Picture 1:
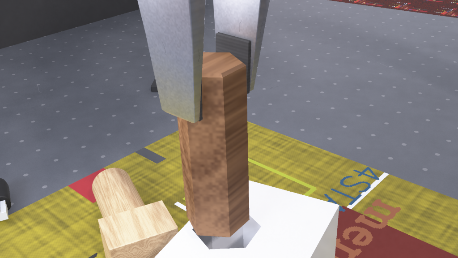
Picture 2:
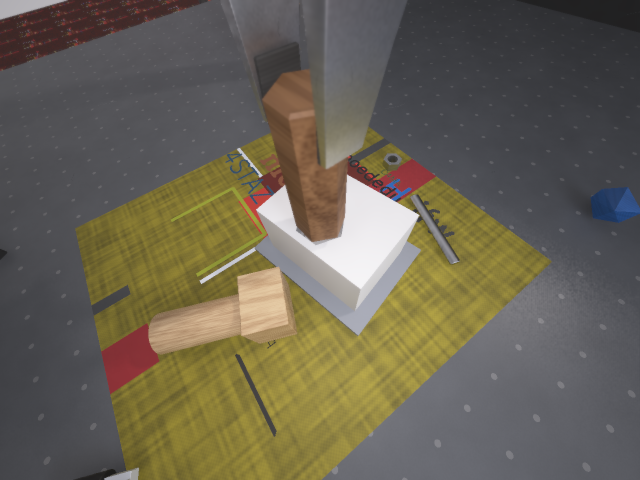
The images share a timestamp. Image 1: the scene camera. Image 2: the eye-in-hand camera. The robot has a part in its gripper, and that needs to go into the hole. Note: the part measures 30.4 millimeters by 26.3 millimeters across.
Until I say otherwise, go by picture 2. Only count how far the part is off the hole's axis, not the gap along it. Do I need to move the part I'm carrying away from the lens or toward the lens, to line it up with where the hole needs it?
I need to move it away from the lens.

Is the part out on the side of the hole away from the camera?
No

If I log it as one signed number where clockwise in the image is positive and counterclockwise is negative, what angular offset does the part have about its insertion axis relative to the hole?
9°
